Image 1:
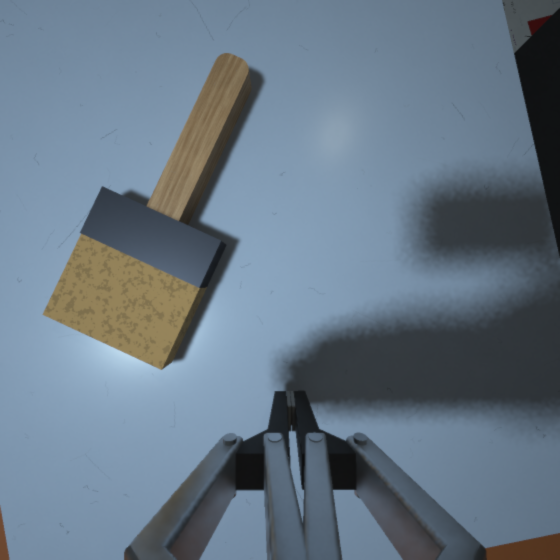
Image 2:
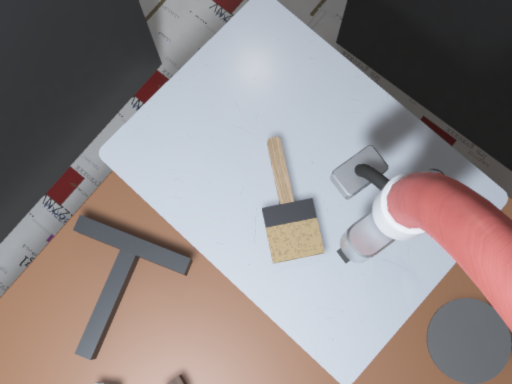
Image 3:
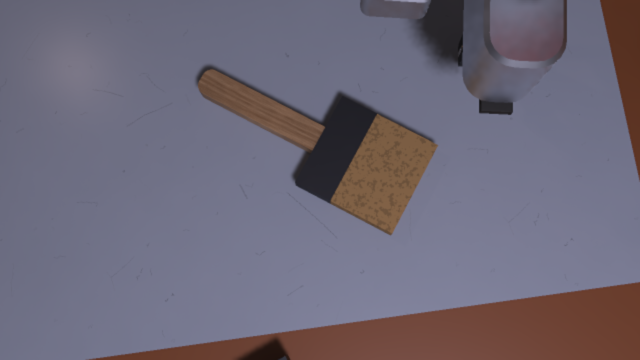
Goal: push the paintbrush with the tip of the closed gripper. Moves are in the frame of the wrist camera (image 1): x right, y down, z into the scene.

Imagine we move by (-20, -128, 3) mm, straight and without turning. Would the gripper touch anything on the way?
No.

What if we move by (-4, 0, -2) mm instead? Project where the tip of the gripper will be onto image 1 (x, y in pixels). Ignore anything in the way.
(282, 404)
